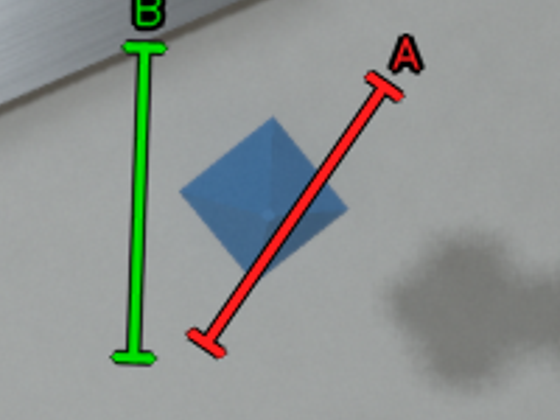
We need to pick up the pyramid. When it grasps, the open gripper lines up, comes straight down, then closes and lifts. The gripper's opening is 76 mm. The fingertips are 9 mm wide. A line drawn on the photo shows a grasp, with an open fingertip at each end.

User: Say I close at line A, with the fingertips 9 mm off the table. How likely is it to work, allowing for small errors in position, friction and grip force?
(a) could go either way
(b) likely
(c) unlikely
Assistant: c
